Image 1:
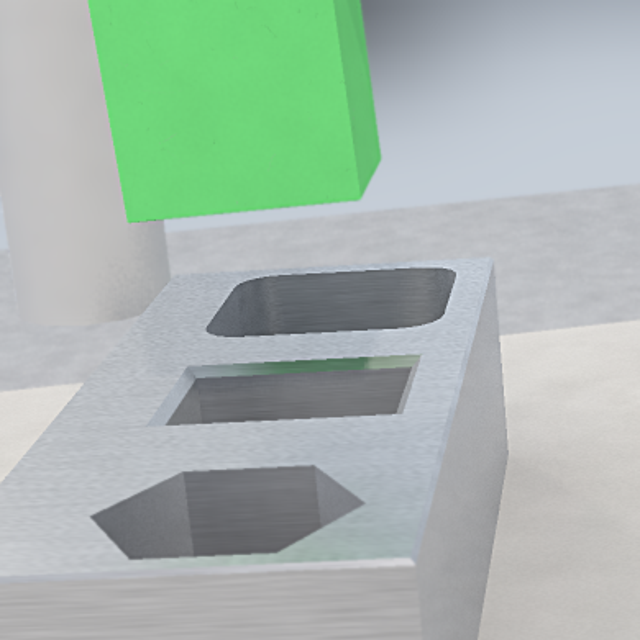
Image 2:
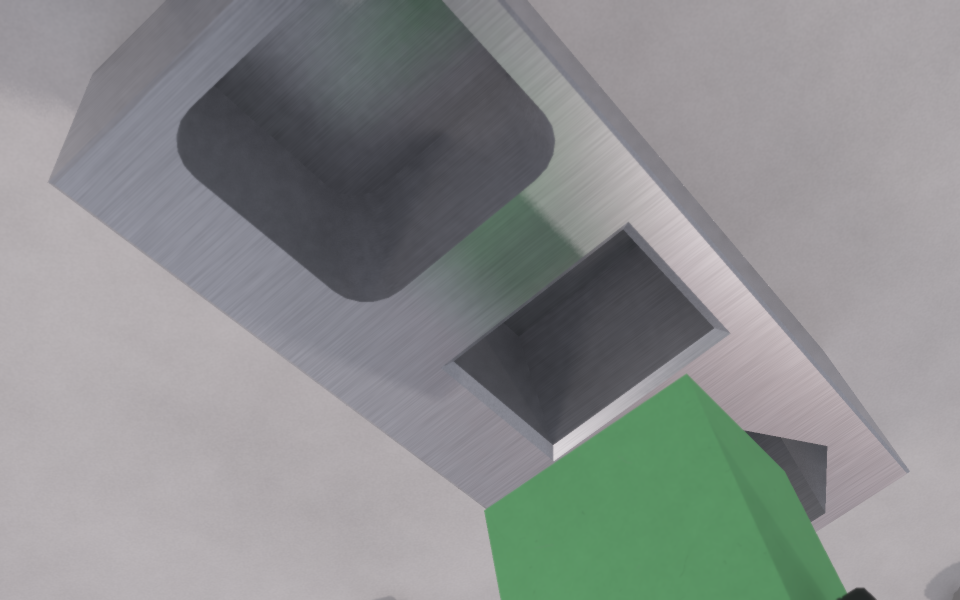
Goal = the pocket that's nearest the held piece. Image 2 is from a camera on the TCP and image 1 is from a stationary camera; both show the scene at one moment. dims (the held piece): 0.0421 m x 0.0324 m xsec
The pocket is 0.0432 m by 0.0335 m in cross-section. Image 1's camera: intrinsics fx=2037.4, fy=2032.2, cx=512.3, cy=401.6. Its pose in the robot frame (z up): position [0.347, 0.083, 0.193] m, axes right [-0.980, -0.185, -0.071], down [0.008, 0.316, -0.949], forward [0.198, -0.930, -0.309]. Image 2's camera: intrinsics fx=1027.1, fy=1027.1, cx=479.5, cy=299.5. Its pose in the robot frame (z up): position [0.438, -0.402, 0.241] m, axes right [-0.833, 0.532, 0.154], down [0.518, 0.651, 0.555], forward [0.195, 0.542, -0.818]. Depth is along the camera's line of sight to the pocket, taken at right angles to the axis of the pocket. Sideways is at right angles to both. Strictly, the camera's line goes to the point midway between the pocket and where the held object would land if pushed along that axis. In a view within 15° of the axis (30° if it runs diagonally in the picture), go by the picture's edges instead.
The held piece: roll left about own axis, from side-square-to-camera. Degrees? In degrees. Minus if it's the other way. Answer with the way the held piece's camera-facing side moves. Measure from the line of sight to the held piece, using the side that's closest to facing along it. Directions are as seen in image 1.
+12

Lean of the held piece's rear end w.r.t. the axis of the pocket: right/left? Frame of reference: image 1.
left

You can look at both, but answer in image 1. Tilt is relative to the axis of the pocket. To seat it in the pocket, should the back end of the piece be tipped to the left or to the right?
right

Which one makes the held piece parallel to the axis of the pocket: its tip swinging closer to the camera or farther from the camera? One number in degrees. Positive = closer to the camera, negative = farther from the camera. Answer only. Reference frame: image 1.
+1

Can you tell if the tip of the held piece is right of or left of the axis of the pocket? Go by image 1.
left

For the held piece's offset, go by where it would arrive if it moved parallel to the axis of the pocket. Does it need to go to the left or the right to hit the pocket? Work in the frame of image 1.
right

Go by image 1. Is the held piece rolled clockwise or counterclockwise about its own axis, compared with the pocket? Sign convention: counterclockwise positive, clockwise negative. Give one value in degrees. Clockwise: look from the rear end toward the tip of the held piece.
0
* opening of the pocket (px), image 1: (289, 388)
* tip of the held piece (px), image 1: (259, 190)
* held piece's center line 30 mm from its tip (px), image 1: (233, 28)
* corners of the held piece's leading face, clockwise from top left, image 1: (166, 181), (381, 160), (361, 200), (127, 223)
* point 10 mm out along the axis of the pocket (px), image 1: (284, 338)
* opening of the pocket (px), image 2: (588, 350)
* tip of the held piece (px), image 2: (635, 489)
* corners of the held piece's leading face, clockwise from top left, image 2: (483, 509), (686, 372), (783, 469), (593, 588)
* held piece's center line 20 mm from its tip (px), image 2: (668, 583)
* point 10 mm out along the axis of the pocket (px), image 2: (600, 380)
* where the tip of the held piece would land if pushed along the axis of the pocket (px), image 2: (583, 355)
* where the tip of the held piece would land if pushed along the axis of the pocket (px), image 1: (281, 389)

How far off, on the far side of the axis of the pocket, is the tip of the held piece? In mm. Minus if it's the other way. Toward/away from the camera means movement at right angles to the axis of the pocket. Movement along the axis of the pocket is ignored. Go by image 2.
+0.8

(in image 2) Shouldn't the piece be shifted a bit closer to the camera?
Yes
